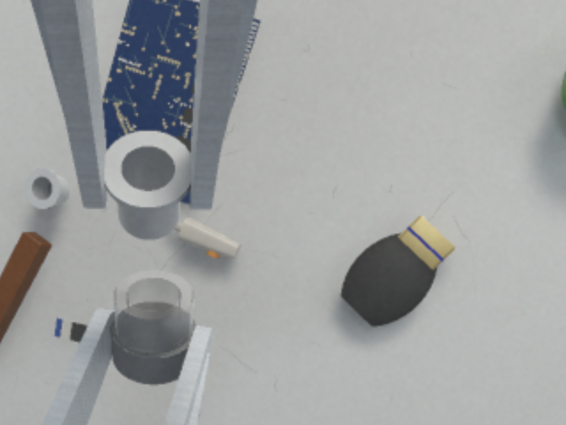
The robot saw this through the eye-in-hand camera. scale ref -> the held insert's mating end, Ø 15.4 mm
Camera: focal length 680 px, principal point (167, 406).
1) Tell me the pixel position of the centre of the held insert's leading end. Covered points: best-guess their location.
(149, 213)
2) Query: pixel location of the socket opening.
(153, 294)
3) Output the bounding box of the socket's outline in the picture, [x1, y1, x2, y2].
[126, 277, 180, 311]
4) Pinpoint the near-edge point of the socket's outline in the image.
(153, 311)
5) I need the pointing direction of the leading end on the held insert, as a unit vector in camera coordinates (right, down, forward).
[-0.01, 0.32, 0.95]
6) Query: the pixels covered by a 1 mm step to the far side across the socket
2.2
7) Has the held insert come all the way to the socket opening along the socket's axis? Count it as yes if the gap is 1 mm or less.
No
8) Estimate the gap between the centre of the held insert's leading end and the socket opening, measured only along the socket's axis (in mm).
29.1 mm
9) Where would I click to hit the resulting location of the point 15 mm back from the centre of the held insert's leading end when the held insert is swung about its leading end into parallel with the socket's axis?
(148, 156)
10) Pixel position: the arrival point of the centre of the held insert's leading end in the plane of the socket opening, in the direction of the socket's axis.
(149, 305)
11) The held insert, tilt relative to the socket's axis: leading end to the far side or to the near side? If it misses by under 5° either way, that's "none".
Far side
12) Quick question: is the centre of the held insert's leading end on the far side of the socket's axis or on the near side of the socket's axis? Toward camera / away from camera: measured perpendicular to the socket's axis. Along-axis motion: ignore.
Near side
